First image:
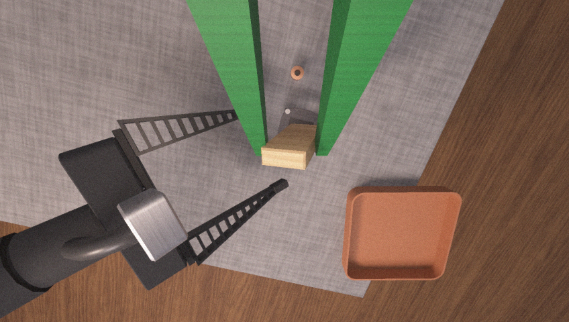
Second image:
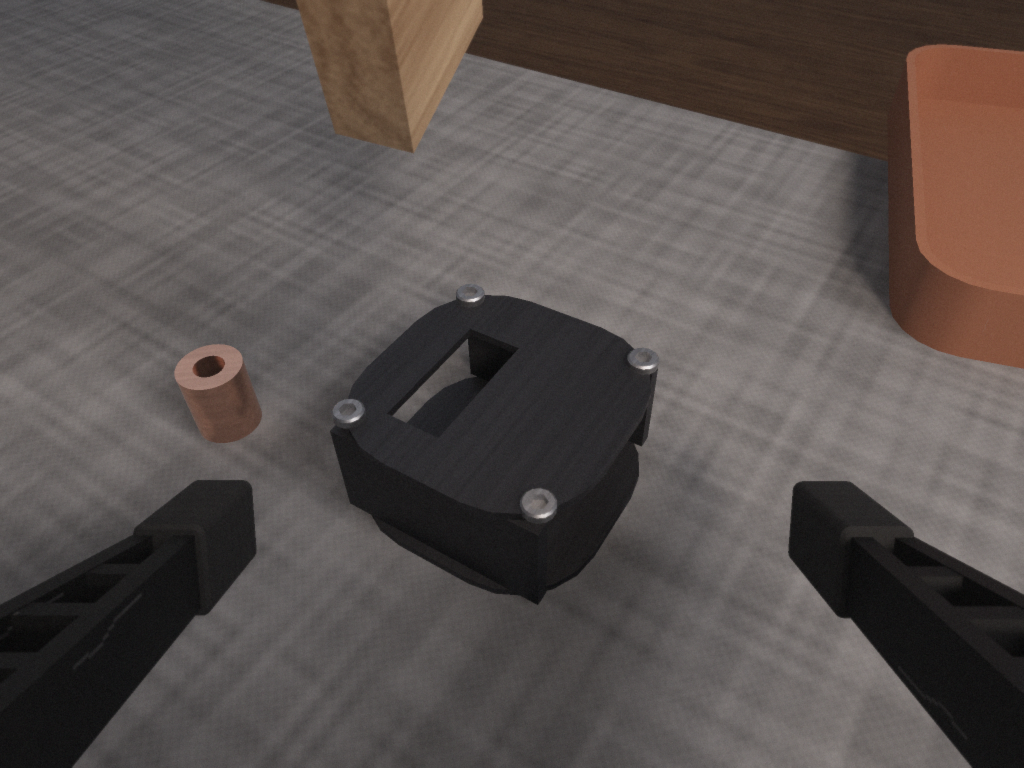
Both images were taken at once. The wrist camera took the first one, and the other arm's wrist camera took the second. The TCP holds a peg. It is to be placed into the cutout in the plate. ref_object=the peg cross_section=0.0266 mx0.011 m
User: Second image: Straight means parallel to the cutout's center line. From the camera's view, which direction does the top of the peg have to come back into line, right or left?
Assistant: Right
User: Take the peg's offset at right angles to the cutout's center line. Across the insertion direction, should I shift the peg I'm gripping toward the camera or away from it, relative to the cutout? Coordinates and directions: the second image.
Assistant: I should shift it toward the camera.
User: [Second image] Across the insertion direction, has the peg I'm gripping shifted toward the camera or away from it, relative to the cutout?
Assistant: It has shifted away from the camera.
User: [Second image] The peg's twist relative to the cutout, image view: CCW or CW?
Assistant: CCW
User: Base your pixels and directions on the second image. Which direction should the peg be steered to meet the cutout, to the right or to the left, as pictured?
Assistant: It should be steered to the right.
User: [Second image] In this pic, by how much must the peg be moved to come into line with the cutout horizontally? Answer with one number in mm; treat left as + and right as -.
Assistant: -2 mm
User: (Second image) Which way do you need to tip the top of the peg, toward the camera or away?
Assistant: away
